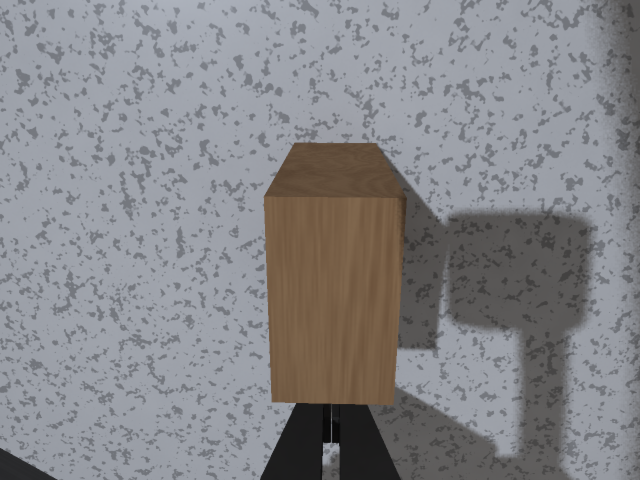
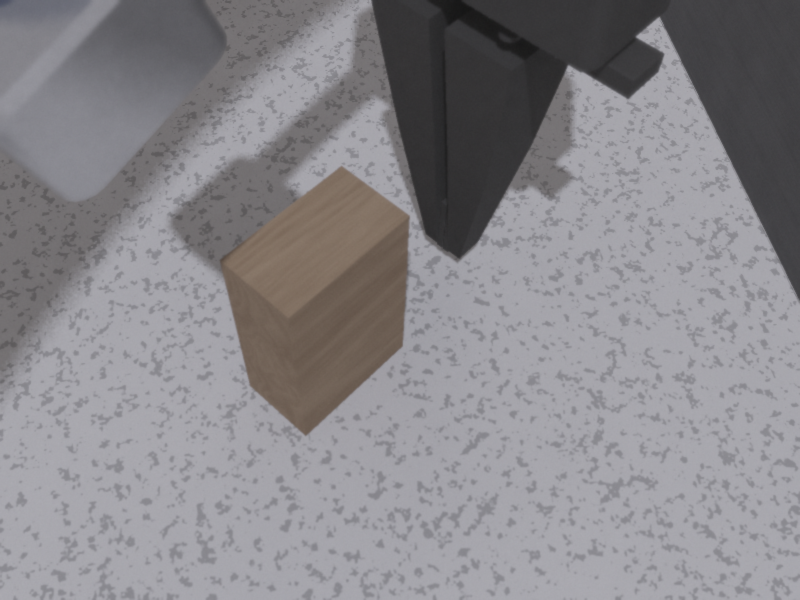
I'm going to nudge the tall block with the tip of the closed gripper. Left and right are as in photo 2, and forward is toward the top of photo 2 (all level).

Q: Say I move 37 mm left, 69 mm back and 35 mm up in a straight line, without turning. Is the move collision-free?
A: No.
